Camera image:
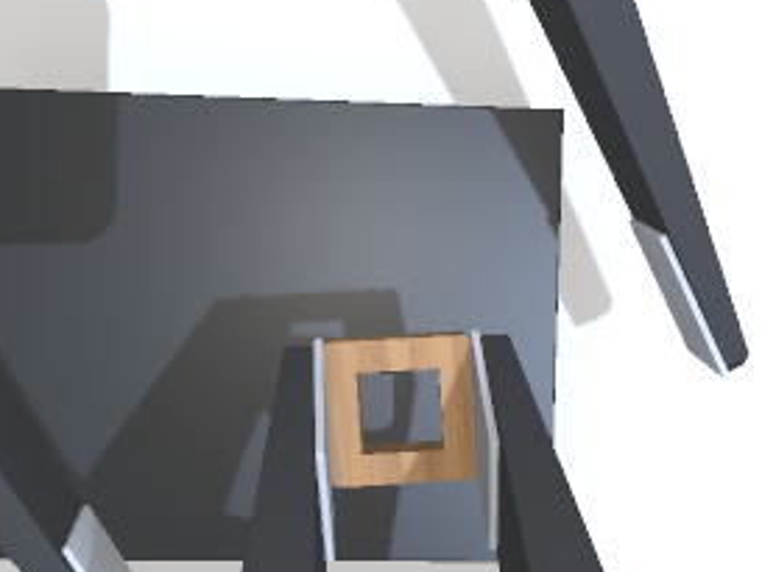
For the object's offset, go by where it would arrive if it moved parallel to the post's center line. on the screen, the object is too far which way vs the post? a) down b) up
b

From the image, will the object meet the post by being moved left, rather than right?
Yes

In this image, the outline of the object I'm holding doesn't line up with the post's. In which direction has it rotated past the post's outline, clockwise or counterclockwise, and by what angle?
Counterclockwise, 5°.
